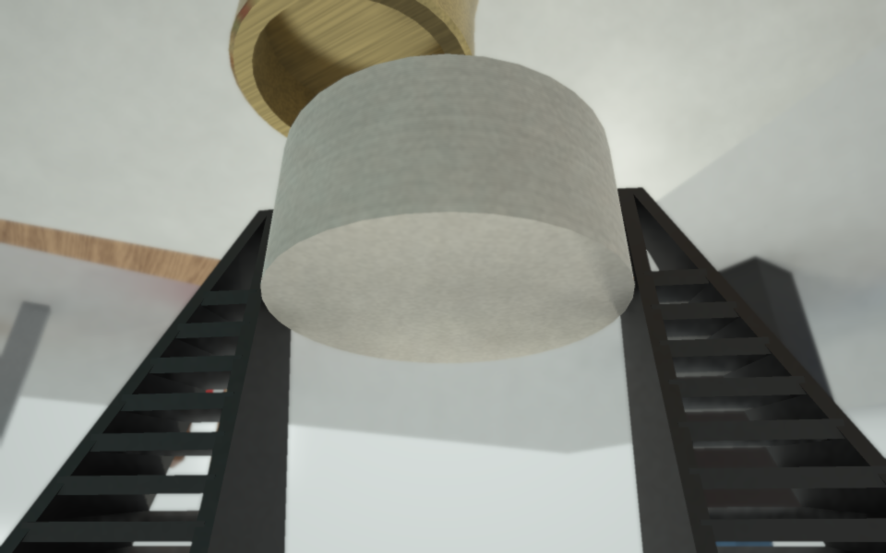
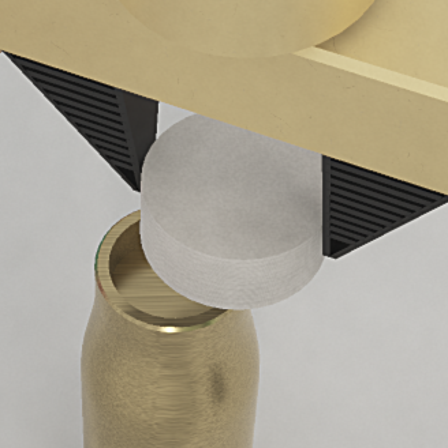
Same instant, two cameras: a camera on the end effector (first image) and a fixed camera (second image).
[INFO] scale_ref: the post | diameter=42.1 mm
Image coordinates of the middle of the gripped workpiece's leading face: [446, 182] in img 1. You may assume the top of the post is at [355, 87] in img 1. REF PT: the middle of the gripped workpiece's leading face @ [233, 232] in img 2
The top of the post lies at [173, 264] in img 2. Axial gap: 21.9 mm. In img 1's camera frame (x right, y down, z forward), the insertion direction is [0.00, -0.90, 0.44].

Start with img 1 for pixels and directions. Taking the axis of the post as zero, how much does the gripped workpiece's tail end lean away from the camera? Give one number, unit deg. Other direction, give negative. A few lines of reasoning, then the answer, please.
Leading end at [446, 182]
20 mm back along its center line: [447, 303]
If it were straight, that would be at [446, 303]
The difference has a component of 0.1 px towards the camera
At about 3.06 px/mm, that's 0.1 / 3.06 = 0.0 mm
Its tail end leans asin(0.0 / 20) = 0° that way
Answer: 0
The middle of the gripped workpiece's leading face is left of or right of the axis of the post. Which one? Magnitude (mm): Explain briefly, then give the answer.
Leading end at [446, 182], post at [355, 87]
Gap along the axis ≈ 21.9 mm
Pushed straight on, it lands at [446, 78]
Its miss has a component of 90.4 px right
Scale that way ≈ 5.82 px/mm
Offset = 90.4 / 5.82 = 15.5 mm
Answer: Right, 15.5 mm
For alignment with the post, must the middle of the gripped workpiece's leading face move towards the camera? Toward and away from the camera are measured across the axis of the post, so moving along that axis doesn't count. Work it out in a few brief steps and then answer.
Img 1: leading end at [446, 182], post at [355, 87]
Img 2: leading end at [233, 232], post at [173, 264]
Let g be the gap along the axis, d the offset away from img 1's camera, and s the offset to the right in img 1
s ≈ 15.5 mm
In img 1 it looks 11.2 mm out along the axis: 0.7 g + 0.71 d - 0.08 s = 11.2
In img 2 it looks 8.6 mm out along the axis: 0.59 g - 0.68 d - 0.45 s = 8.6
Solving: g = 21.8 mm, d = -4.0 mm
Answer: No
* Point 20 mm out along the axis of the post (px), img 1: [345, 180]
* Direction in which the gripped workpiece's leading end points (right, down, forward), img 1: [0.00, -0.90, 0.45]
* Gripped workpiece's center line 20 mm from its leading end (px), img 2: [237, 183]
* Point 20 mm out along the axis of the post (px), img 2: [174, 218]
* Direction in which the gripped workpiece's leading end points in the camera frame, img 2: [0.00, 0.68, 0.74]
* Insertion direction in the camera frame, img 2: [0.01, 0.68, 0.74]
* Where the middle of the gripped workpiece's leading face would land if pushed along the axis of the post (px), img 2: [230, 282]
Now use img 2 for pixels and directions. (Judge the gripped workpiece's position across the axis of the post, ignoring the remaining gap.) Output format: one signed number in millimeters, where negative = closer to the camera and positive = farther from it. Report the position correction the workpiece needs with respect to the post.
4.8
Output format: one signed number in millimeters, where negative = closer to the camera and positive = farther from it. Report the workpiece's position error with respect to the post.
-4.8
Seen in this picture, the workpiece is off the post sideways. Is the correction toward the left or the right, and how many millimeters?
Toward the left, 15.3 mm
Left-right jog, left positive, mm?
15.3 mm
